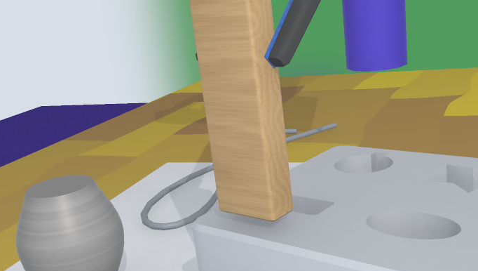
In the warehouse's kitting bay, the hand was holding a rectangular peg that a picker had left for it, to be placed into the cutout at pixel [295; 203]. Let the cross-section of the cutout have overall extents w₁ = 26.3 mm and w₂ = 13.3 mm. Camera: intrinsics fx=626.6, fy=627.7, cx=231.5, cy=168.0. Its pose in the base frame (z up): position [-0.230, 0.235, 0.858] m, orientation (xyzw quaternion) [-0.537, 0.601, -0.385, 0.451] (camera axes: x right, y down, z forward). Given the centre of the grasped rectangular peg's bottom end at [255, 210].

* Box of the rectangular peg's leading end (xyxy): [220, 200, 292, 221]
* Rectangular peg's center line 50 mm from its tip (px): [237, 65]
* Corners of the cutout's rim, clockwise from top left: [256, 204], [278, 192], [336, 202], [315, 215]
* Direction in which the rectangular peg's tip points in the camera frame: [0.13, 0.95, 0.30]
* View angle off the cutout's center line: 69°
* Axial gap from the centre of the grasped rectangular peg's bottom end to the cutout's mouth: 0.44 cm
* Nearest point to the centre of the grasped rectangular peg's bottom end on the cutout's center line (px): [294, 192]
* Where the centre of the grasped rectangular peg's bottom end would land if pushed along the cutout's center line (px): [257, 222]
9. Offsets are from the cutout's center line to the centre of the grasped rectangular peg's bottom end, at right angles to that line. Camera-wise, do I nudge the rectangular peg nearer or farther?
farther
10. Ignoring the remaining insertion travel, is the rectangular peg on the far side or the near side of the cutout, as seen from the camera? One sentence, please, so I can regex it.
It is on the near side.
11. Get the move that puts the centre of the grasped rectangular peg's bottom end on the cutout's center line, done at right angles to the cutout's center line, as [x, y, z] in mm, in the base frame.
[13.2, -14.9, 0.0]
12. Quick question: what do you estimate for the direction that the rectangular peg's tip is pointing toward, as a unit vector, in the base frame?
[0.00, 0.00, -1.00]
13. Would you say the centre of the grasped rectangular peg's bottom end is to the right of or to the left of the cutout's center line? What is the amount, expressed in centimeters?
Left, 1.43 cm
